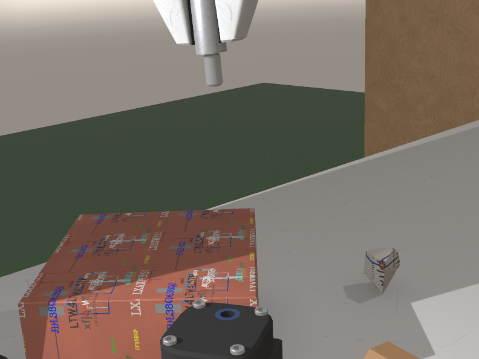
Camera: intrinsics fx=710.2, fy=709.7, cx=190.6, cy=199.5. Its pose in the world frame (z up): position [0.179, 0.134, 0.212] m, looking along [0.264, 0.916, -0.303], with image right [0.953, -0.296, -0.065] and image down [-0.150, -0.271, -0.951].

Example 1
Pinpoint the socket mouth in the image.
(227, 314)
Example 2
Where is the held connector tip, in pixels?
(215, 85)
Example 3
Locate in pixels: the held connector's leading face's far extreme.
(215, 85)
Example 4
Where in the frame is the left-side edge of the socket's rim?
(220, 314)
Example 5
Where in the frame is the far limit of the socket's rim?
(227, 310)
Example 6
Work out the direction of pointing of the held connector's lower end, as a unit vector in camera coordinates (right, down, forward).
[0.12, 0.96, 0.26]
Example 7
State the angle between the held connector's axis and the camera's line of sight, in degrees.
84°
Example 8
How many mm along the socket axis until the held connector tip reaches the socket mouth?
85.9 mm
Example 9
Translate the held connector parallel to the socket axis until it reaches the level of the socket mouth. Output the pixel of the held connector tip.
(227, 316)
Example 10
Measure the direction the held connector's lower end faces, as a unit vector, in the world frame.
[0.04, -0.05, -1.00]
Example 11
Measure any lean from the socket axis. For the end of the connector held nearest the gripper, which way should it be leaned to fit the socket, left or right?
right
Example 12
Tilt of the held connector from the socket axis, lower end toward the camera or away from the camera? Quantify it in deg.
Toward, 2°
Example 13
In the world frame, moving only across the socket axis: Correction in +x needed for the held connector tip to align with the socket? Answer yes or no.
Yes
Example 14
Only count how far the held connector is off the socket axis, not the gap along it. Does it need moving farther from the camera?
Yes.
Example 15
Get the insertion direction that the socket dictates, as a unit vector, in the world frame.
[0.00, 0.00, -1.00]
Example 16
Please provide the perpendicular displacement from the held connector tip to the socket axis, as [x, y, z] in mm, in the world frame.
[0.7, 2.1, 0.0]
